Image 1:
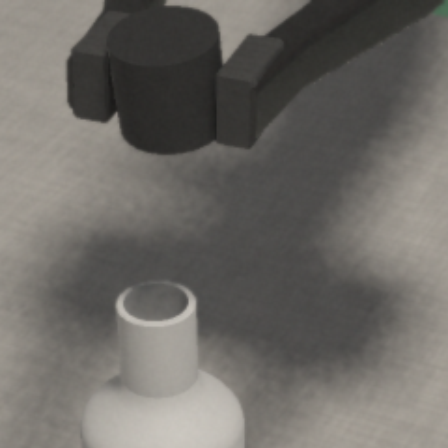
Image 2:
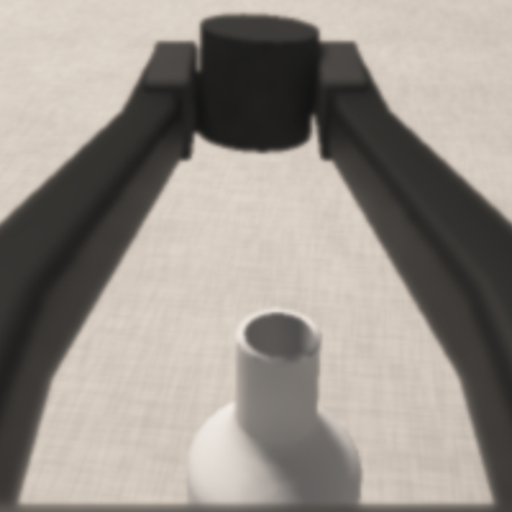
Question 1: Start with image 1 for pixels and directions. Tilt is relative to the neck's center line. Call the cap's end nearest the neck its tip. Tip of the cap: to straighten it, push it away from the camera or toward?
Toward
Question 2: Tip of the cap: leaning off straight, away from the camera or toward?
Away
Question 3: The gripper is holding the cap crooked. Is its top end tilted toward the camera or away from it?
toward
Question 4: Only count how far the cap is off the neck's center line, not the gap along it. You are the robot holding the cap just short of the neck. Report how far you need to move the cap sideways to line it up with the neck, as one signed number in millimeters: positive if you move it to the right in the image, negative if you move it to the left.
-4.4 mm
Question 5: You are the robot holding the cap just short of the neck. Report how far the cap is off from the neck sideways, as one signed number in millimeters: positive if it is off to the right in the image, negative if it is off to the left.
+4.4 mm
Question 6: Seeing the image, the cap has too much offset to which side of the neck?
The right
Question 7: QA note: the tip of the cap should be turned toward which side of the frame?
Left
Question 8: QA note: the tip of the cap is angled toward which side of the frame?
Right
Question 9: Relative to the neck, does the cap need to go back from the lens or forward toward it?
Back from the lens, 1.9 mm.
